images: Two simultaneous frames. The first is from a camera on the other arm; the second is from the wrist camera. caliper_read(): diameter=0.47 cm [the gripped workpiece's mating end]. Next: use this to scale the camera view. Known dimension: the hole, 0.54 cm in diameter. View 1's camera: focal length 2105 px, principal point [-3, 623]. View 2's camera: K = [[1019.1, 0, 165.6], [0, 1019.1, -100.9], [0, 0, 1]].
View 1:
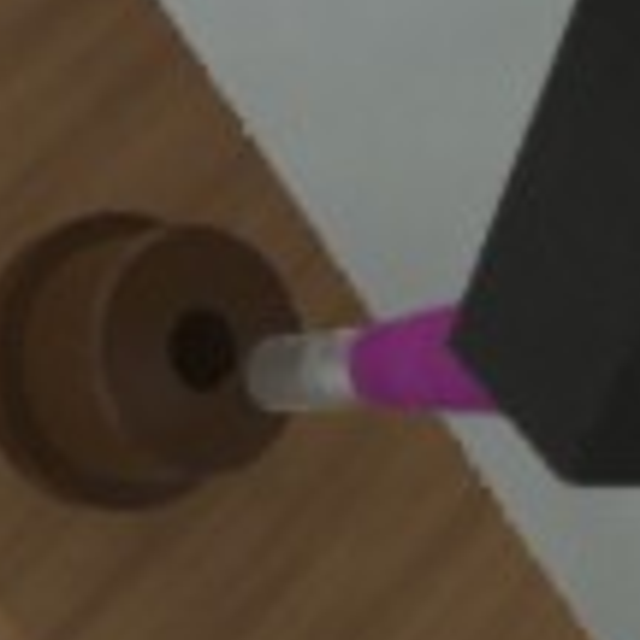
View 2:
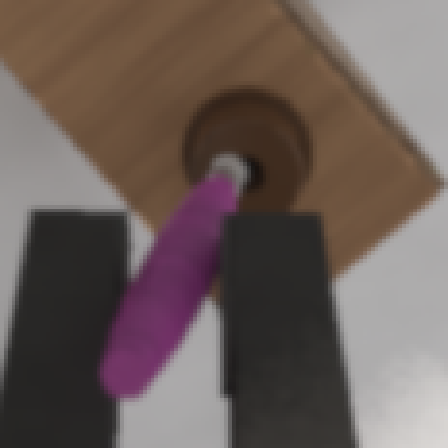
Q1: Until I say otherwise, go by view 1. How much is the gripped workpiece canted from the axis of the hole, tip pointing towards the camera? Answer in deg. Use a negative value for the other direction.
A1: 8
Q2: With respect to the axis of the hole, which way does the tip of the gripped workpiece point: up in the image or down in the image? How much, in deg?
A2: up, 1 degree
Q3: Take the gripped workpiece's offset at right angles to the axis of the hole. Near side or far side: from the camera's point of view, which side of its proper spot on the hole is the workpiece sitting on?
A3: Far side
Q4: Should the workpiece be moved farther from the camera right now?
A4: No
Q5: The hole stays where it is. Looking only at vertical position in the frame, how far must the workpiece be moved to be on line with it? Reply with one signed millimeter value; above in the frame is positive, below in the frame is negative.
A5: +2.1 mm
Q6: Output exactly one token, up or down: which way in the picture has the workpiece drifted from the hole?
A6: down
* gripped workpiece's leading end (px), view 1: [268, 375]
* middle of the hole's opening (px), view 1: [204, 350]
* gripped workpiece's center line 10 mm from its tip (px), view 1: [386, 364]
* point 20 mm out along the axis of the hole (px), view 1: [404, 320]
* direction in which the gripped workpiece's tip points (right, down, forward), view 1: [-0.60, -0.03, 0.80]
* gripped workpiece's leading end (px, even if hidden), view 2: [230, 170]
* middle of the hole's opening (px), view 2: [247, 175]
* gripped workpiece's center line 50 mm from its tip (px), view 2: [145, 336]
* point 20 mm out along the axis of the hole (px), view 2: [248, 227]
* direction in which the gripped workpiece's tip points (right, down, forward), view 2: [0.22, -0.06, 0.97]
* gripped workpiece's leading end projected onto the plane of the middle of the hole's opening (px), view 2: [230, 162]
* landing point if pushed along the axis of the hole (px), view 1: [237, 379]
